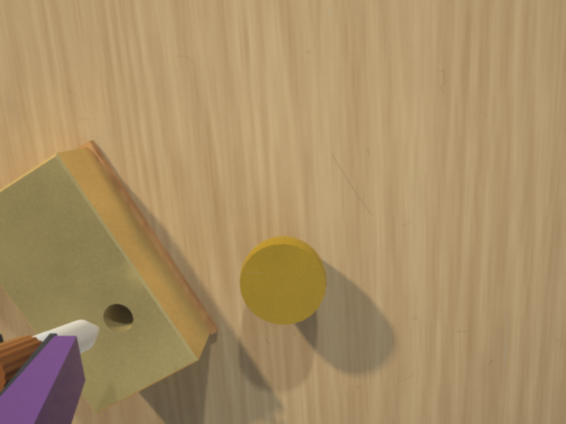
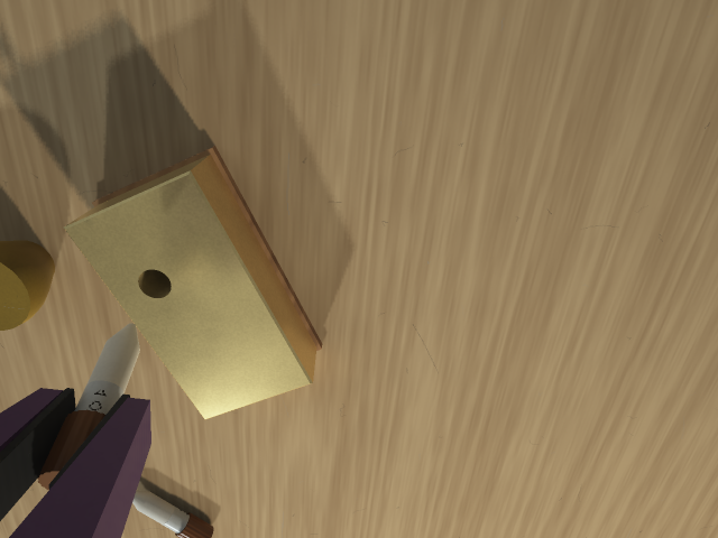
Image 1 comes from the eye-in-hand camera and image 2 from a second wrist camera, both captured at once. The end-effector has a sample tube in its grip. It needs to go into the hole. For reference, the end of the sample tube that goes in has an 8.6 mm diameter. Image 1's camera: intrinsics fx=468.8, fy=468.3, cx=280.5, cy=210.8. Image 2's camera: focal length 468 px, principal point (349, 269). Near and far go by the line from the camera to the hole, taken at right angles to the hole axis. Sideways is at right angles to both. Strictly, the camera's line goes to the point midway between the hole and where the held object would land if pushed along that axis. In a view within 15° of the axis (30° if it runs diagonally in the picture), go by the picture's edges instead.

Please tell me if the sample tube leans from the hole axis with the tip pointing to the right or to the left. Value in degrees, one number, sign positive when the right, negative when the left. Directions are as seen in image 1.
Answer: 13
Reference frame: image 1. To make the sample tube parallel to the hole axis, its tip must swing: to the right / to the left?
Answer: Left
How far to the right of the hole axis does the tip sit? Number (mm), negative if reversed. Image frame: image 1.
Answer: -2.7
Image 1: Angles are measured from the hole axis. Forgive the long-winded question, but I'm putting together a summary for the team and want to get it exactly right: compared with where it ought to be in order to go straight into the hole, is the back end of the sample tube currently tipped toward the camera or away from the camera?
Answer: Toward
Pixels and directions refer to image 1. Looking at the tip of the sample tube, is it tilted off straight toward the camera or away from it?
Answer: Away
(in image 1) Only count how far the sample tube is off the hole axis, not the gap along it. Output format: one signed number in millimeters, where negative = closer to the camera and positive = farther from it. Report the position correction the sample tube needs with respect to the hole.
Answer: 3.5
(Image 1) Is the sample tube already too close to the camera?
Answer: Yes
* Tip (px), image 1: (95, 329)
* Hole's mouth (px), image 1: (118, 318)
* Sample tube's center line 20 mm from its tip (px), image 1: (54, 347)
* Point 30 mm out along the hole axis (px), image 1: (74, 368)
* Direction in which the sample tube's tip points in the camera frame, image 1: [0.13, 0.03, 0.99]
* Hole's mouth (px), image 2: (154, 284)
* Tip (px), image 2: (131, 325)
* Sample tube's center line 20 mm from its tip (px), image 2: (106, 386)
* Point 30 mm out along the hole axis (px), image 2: (109, 340)
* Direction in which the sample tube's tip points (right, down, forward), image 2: [-0.04, -0.65, 0.76]
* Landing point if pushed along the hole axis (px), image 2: (154, 296)
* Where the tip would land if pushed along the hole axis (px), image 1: (118, 305)
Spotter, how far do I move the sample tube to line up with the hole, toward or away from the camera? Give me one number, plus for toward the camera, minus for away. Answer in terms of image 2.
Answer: +3.9 mm
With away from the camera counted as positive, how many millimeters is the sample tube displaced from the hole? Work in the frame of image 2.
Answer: 3.9 mm
